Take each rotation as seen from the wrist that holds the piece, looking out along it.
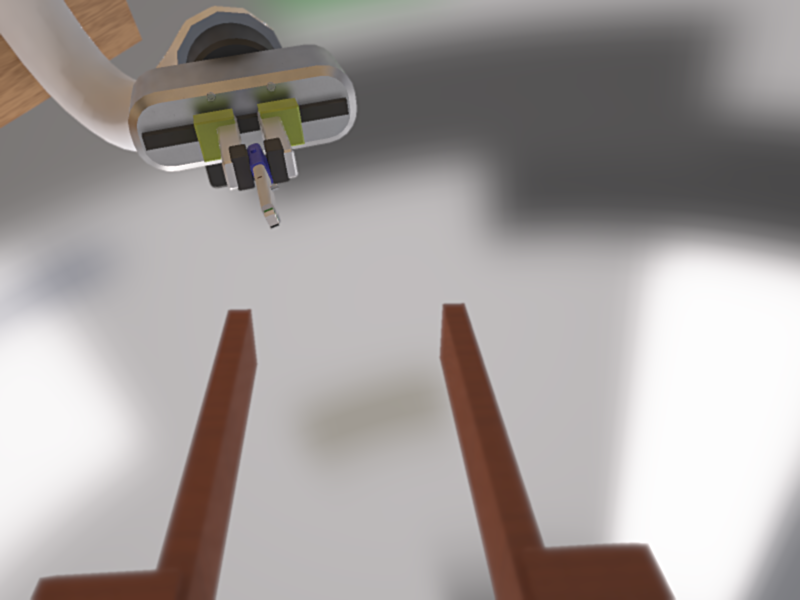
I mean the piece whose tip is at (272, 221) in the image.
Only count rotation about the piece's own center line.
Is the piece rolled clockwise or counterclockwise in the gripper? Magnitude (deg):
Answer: Clockwise, 12°
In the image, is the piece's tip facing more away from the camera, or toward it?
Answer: Toward
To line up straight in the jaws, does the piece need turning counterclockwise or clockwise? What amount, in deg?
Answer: Counterclockwise, 12°
